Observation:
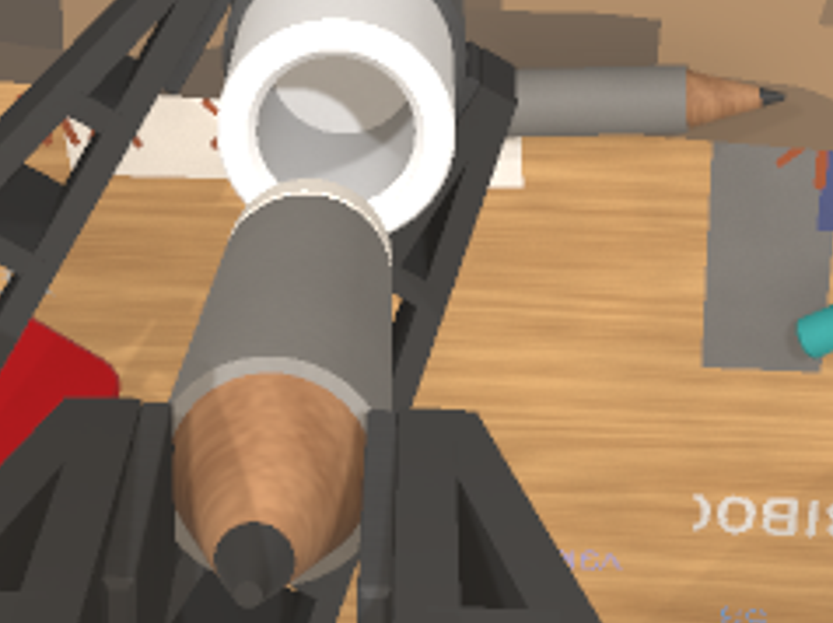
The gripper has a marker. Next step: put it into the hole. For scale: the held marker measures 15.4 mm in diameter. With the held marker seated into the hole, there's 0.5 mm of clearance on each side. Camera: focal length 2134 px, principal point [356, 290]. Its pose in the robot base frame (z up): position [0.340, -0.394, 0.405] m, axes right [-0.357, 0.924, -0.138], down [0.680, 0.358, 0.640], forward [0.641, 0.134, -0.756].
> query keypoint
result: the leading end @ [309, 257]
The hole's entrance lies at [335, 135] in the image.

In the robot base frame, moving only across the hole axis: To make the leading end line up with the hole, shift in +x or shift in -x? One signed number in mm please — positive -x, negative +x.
4.2

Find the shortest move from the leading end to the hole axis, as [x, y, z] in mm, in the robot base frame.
[-4.2, -0.1, -1.3]

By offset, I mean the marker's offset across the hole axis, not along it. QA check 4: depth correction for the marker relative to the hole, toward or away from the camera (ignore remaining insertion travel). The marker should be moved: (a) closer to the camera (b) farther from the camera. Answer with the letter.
a

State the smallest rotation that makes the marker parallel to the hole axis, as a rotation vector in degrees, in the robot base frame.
[-4, 11, -1]

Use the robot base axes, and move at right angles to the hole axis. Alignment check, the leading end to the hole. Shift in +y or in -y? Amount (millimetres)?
0.1 mm -y

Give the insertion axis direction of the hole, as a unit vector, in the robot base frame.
[0.29, 0.00, -0.96]

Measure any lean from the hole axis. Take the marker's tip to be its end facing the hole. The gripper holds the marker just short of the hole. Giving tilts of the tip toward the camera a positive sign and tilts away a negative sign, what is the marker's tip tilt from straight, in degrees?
-11.7°

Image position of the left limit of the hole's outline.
[255, 126]

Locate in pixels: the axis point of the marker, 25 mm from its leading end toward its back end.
[298, 322]

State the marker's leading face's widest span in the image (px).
143

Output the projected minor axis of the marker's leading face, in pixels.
138

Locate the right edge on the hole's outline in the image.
[414, 145]

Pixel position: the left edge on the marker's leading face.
[238, 249]

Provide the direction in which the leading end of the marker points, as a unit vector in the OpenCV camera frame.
[0.02, -0.23, 0.97]

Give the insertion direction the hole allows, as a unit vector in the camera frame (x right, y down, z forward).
[0.03, -0.42, 0.91]

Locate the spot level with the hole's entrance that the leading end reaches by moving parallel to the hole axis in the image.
[320, 173]
